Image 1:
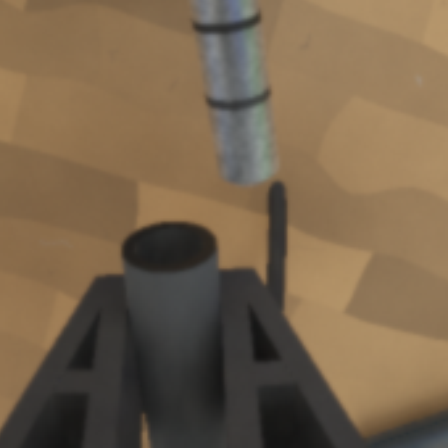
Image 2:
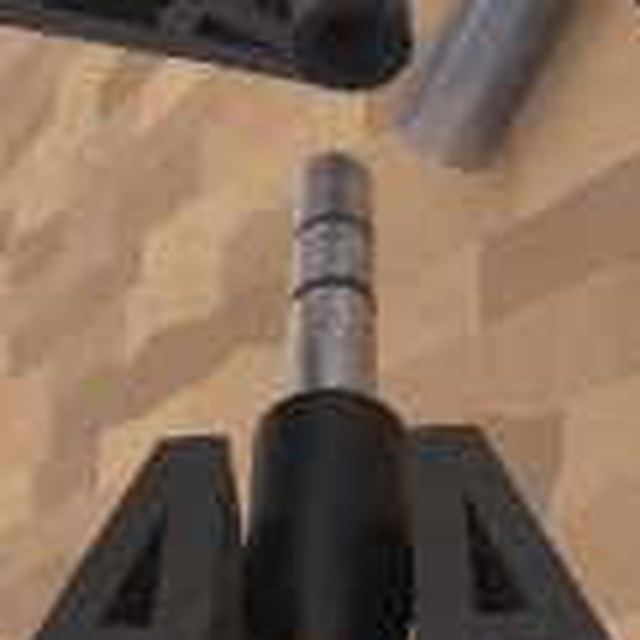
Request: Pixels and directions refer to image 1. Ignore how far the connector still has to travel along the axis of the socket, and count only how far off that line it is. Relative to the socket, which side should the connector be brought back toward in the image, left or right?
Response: Left

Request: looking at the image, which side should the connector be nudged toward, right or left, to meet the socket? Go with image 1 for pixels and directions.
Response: left

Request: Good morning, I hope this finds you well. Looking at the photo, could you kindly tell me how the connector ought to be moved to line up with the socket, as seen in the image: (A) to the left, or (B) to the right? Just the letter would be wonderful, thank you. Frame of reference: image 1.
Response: A

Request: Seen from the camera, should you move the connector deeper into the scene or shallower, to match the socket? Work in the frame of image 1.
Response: Shallower

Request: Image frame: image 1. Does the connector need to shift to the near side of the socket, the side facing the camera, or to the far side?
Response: near

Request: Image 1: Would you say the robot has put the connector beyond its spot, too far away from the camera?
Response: Yes

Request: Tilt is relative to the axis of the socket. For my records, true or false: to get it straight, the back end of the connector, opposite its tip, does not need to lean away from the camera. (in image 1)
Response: False

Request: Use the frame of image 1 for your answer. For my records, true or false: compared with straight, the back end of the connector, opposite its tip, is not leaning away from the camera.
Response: True

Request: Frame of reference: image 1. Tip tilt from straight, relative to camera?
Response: 4° away from the camera.

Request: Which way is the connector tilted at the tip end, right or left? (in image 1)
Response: Right

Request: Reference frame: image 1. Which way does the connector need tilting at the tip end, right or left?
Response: Left

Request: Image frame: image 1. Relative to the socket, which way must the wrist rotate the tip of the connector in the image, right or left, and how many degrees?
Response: Left, 6 degrees
